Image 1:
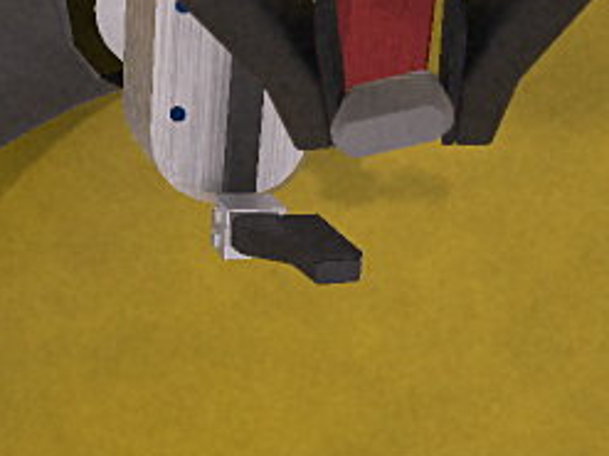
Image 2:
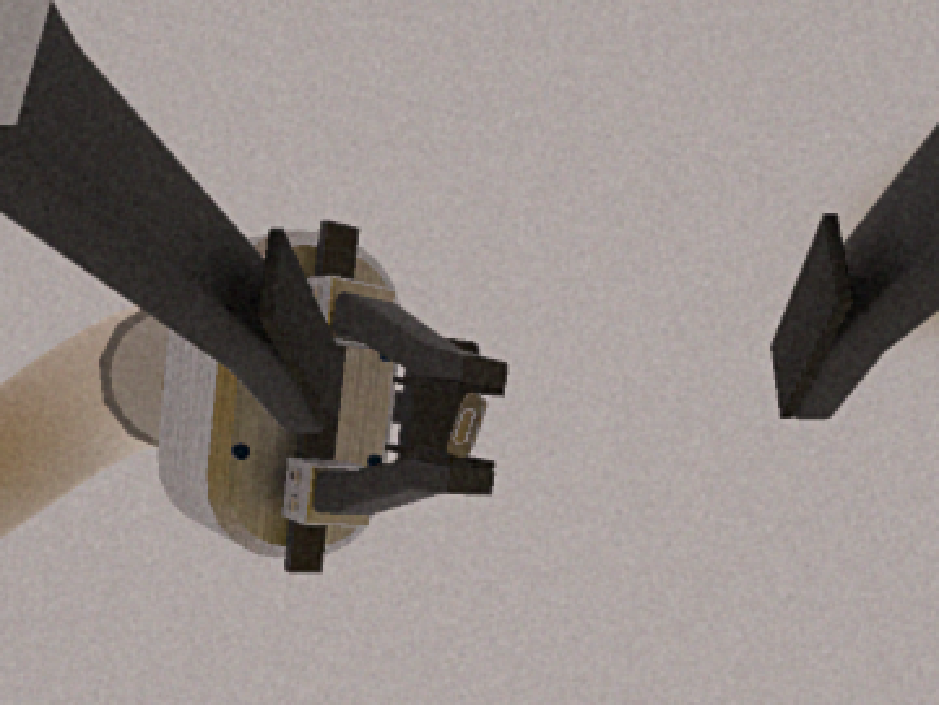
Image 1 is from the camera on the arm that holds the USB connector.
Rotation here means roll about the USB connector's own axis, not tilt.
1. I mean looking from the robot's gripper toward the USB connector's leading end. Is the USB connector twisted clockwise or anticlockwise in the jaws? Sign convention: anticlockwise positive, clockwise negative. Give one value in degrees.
11
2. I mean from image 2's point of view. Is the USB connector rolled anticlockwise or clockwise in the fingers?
clockwise
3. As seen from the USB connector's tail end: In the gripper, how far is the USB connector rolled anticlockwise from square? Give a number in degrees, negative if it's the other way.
11
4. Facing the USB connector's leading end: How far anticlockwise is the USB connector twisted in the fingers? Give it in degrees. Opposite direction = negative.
-11
